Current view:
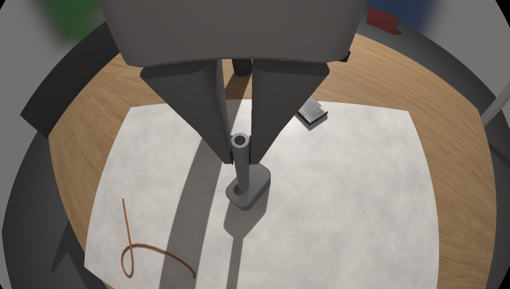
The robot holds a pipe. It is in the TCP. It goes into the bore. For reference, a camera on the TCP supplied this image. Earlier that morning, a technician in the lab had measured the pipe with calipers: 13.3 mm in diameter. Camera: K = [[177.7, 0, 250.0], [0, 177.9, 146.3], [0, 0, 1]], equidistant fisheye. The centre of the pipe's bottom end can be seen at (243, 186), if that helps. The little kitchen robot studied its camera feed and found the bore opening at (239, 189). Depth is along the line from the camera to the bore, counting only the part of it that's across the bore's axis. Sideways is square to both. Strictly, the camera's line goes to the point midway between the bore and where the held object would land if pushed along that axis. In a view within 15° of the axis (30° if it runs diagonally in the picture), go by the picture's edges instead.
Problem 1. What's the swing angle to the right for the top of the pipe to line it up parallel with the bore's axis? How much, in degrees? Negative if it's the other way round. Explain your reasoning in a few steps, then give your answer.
Tip at (243, 186)
50 mm back along its center line: (242, 172)
If it were straight, that would be at (237, 172)
The difference has a component of 4.7 px to the right
At about 0.97 px/mm, that's 4.7 / 0.97 = 4.8 mm
Its top leans asin(4.8 / 50) = 6° that way, so its tip points to the left
Answer: -6

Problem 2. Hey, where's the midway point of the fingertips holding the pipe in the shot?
(241, 156)

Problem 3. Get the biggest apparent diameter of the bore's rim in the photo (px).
11

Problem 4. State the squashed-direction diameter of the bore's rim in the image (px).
10

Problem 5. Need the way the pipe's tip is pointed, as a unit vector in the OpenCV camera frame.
[-0.01, 0.49, 0.87]

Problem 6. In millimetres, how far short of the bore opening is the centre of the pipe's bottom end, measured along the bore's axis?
Can't tell exactly from this far: about 0 to 4 mm. A closer look would help.

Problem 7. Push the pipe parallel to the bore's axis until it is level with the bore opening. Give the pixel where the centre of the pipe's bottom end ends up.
(244, 186)
